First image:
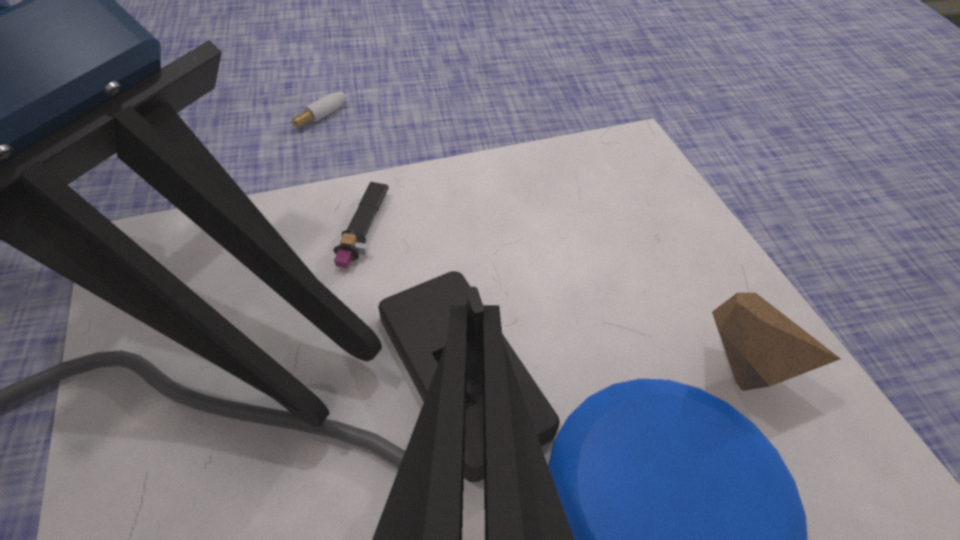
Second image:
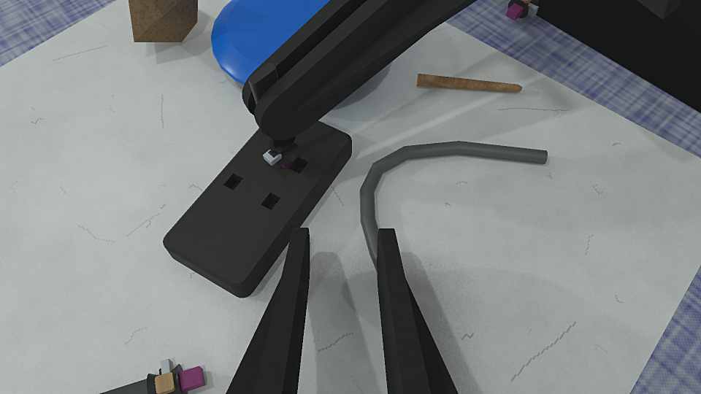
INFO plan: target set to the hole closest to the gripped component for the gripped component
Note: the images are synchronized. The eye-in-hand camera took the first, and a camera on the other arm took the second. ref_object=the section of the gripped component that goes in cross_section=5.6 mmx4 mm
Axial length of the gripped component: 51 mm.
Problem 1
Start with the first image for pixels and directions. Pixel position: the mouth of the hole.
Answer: (465,399)
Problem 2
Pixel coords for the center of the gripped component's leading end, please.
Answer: (474,389)
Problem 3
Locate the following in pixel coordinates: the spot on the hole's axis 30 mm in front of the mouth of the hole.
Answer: (467,356)
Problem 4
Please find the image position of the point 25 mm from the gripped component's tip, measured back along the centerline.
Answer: (474,349)
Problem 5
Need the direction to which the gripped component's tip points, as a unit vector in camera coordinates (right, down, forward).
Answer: [-0.01, 0.67, 0.74]
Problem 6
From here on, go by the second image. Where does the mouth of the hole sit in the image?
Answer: (298,165)
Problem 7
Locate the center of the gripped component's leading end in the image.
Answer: (287,162)
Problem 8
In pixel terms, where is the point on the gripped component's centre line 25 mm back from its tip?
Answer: (276,124)
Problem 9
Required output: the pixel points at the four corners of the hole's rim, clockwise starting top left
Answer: (298,157), (308,162), (299,173), (289,168)
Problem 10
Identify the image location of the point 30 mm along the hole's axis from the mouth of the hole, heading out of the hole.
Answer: (291,114)
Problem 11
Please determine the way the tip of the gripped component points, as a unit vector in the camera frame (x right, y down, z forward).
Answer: [0.05, 0.48, 0.87]
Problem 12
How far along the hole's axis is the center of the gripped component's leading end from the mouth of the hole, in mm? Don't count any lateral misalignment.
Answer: 0.6 mm
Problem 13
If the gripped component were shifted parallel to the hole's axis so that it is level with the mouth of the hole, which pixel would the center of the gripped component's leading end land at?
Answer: (287,163)
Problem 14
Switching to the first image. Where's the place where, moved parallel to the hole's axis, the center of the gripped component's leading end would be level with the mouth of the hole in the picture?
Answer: (474,390)
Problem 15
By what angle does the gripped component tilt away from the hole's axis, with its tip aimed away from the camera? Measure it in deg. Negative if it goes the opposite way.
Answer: -4
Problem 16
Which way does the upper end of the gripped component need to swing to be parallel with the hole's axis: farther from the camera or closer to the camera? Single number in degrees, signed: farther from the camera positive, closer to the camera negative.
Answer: -4
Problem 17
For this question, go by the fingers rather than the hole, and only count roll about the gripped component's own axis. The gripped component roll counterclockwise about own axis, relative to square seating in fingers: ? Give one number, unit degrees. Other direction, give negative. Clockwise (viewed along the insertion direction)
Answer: 15
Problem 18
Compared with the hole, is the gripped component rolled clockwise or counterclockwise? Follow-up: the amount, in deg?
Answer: 15° clockwise
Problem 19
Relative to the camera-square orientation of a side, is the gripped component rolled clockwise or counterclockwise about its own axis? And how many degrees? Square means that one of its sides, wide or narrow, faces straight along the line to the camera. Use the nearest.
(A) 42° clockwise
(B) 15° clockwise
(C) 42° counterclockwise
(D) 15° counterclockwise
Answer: D
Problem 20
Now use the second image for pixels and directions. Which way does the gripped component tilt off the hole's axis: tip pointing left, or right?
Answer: Right
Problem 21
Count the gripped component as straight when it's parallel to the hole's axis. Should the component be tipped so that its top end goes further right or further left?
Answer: right
